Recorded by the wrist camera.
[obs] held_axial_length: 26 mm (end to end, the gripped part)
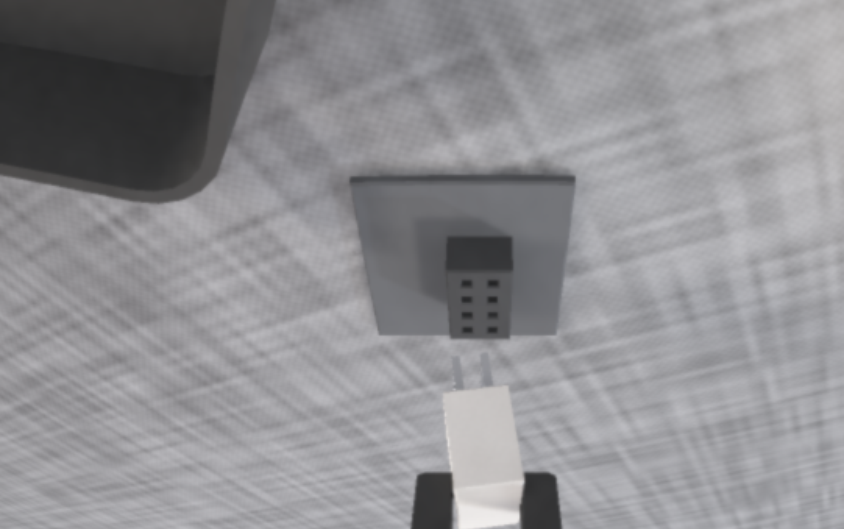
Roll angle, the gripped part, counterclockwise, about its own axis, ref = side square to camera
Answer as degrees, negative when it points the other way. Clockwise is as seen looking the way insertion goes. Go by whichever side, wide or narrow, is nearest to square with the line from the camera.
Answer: -3

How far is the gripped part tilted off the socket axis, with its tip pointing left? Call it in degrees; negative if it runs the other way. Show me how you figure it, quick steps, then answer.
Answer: Tip at (470, 377)
20 mm back along its center line: (484, 476)
If it were straight, that would be at (469, 475)
The difference has a component of 15.8 px right
At about 5.75 px/mm, that's 15.8 / 5.75 = 2.7 mm
Its tail end leans asin(2.7 / 20) = 8° that way, so its tip points left
Final answer: 8
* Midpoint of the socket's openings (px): (479, 308)
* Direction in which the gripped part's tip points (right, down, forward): [-0.14, -0.84, 0.52]
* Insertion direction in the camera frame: [0.00, -0.83, 0.56]
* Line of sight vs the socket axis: 53 degrees
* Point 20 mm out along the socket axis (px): (479, 395)

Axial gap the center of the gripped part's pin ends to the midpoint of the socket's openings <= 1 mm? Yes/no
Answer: No
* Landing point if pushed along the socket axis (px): (471, 308)
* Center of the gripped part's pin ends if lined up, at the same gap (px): (479, 377)
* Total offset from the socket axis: 1.7 mm
